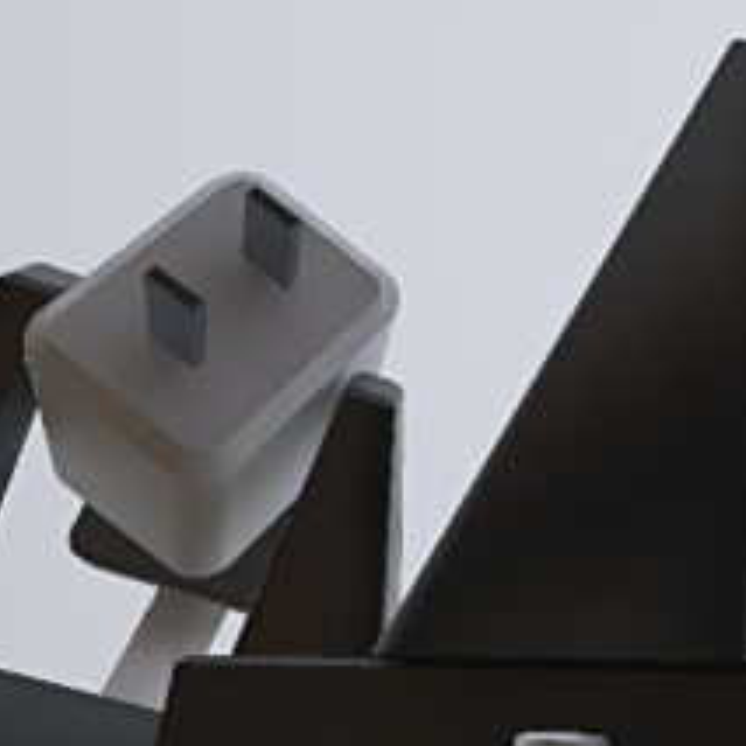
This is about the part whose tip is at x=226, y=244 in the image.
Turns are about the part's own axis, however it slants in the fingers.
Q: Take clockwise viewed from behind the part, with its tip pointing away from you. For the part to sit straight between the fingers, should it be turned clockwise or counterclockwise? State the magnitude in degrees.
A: clockwise, 21.0°

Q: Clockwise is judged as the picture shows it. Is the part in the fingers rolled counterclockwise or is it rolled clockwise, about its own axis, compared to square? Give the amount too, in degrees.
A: clockwise, 21.0°

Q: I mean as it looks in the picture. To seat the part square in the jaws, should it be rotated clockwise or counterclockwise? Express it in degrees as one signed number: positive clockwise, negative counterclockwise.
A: -21.0

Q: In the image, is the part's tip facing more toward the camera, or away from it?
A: toward

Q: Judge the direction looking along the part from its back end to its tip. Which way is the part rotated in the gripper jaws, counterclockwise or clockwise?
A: counterclockwise
